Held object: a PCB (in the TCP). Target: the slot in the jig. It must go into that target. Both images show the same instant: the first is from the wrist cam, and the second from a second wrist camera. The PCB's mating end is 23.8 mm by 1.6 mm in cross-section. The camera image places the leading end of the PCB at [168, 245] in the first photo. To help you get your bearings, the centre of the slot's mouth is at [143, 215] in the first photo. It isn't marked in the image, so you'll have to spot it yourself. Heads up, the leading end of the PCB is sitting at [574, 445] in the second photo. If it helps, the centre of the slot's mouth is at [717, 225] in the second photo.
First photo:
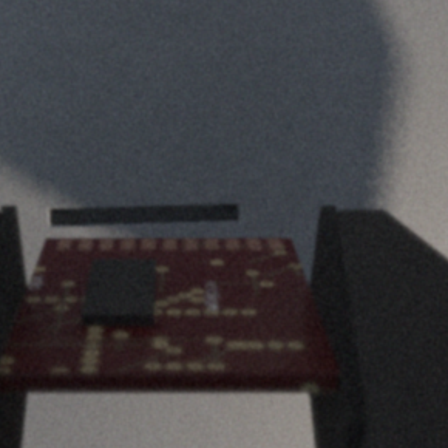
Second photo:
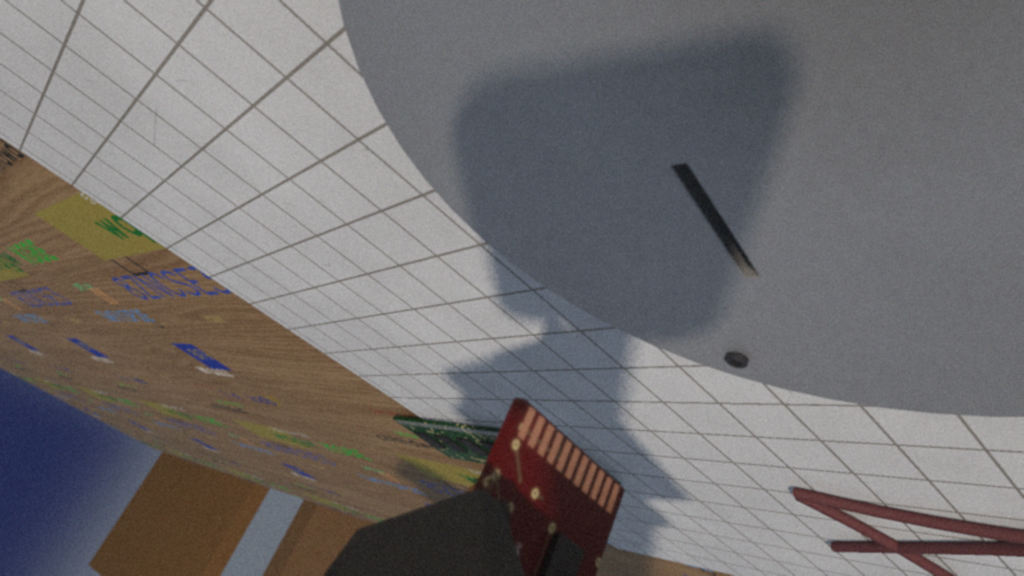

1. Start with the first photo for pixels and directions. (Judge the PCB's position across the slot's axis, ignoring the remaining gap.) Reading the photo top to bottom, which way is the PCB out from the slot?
Toward the top

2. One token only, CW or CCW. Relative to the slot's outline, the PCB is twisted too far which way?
CW

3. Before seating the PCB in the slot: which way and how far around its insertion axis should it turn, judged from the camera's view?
counterclockwise 2°

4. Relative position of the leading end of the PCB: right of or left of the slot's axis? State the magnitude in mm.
right, 3 mm

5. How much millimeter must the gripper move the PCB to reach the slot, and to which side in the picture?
3 mm to the left
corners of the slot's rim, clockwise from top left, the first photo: [48, 209], [238, 204], [238, 221], [49, 226]
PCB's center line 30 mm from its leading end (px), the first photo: [168, 367]
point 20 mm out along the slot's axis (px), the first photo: [139, 262]
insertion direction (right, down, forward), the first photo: [0.00, -0.33, 0.94]
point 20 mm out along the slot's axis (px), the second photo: [675, 348]
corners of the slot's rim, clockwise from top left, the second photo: [670, 166], [686, 163], [759, 277], [744, 277]
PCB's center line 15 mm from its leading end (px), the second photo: [526, 568]
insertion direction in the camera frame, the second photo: [0.39, -0.81, 0.44]
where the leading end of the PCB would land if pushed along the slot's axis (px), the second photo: [663, 214]
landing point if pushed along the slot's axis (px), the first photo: [168, 162]
